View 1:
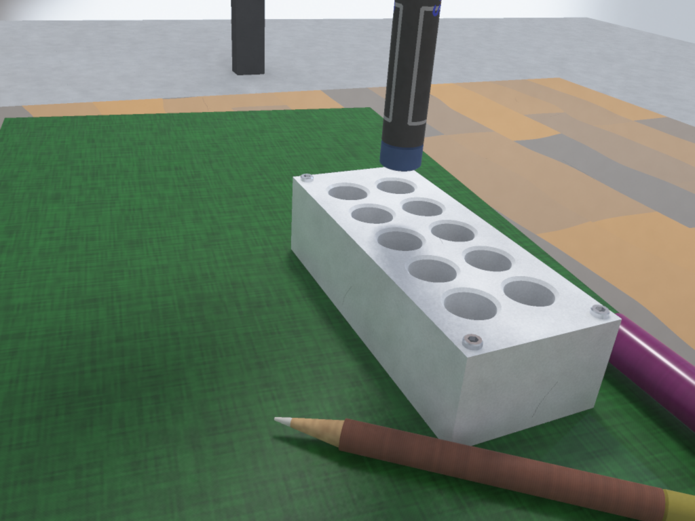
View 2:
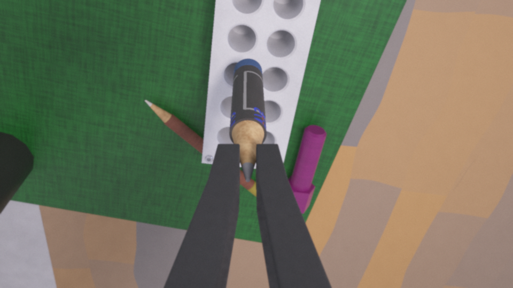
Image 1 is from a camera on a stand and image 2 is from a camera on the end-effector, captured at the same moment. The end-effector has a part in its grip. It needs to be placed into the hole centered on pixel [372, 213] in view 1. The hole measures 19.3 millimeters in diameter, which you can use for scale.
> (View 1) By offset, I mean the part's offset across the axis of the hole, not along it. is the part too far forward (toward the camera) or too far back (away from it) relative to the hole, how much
too far forward, 6.2 mm
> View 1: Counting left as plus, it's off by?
-10.0 mm
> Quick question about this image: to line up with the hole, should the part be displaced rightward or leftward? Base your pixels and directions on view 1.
It should be displaced leftward.
